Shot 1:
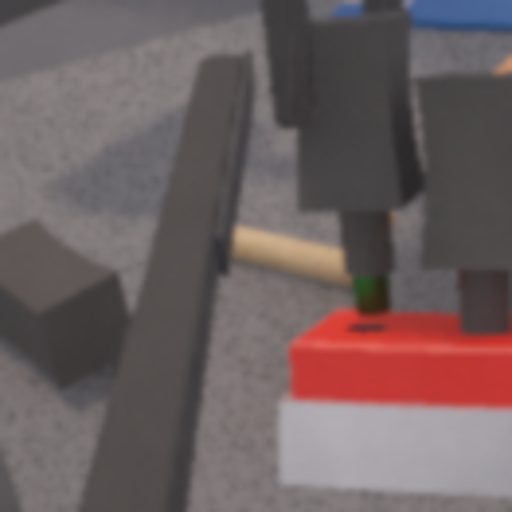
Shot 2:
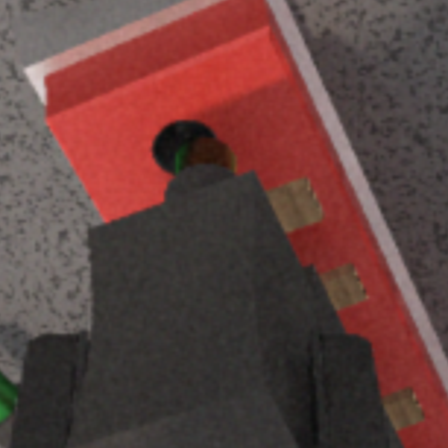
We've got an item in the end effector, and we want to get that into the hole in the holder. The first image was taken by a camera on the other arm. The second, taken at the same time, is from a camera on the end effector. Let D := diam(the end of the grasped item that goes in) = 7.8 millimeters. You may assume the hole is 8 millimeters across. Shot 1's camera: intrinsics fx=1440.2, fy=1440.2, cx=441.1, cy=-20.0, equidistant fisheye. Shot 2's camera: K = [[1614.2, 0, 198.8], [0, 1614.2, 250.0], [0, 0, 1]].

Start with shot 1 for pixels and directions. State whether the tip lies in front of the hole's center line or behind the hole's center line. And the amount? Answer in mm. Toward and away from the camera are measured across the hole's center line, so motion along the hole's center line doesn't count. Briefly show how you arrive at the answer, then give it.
Shot 1: tip at (373, 311), hole at (366, 328)
Shot 2: tip at (205, 161), hole at (185, 148)
Let g be the gap along the axis, d the offset away from shot 1's camera, and s the offset to the right in shot 1
s ≈ 1.6 mm
In shot 1 it looks 3.4 mm out along the axis: 0.98 g + 0.22 d = 3.4
In shot 2 it looks 2.3 mm across the axis (right is positive): 0.84 d + 0.54 s = 2.3
Solving: g = 3.1 mm, d = 1.7 mm
Final answer: behind, 1.7 mm
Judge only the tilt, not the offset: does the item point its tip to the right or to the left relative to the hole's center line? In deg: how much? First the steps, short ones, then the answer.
Tip at (373, 311)
50 mm back along its center line: (351, 66)
If it were straight, that would be at (366, 64)
The difference has a component of 14.9 px to the left
At about 5.05 px/mm, that's 14.9 / 5.05 = 3.0 mm
Its rear end leans asin(3.0 / 50) = 3° that way, so its tip points to the right
Final answer: right, 3°
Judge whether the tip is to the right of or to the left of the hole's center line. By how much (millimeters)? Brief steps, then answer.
Tip at (373, 311), hole at (366, 328)
Gap along the axis ≈ 3.1 mm
Pushed straight in, it lands at (374, 326)
Its miss has a component of 8.0 px to the right
Scale that way ≈ 4.97 px/mm
Offset = 8.0 / 4.97 = 1.6 mm
Final answer: right, 1.6 mm
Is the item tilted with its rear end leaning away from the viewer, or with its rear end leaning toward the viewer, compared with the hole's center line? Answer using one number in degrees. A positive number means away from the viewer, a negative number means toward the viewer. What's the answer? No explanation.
-3
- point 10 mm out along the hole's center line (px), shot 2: (191, 192)
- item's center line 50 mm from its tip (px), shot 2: (207, 427)
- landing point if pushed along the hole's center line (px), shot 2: (203, 148)
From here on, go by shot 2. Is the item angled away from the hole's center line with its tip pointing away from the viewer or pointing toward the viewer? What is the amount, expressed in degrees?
away, 1°
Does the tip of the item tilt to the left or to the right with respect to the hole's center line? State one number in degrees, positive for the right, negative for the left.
4
